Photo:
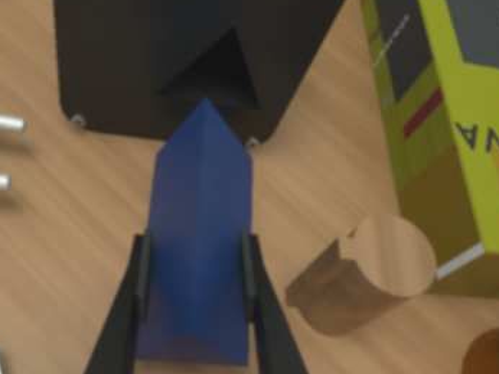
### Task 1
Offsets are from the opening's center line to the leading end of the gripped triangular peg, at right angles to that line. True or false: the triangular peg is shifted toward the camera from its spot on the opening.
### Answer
False

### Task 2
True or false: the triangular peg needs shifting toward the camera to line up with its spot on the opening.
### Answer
True

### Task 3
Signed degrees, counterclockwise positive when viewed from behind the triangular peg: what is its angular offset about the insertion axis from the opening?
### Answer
+11.5

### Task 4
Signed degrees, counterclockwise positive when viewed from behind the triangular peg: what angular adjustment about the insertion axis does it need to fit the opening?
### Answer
-11.5

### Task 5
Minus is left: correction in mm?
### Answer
3.6 mm

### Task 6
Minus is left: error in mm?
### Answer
-3.6 mm

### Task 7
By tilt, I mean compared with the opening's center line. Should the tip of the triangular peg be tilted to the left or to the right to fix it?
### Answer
The tip should be tilted to the left.
